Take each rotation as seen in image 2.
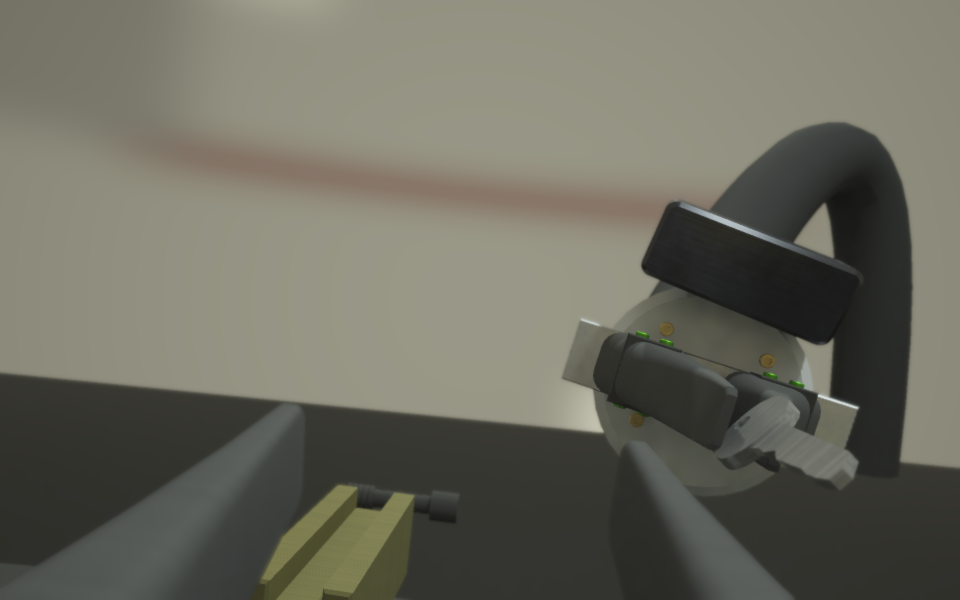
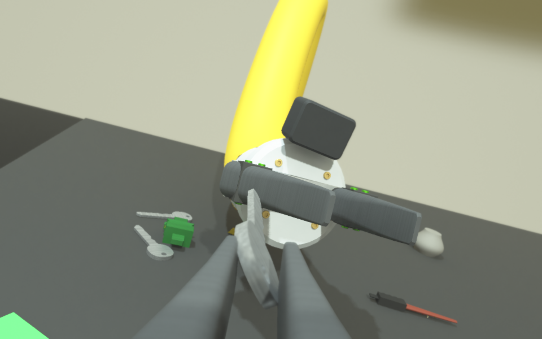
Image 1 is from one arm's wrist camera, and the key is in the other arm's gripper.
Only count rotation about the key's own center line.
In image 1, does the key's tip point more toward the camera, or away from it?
Toward
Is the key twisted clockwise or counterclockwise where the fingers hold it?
Counterclockwise
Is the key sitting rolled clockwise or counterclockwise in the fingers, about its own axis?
Counterclockwise
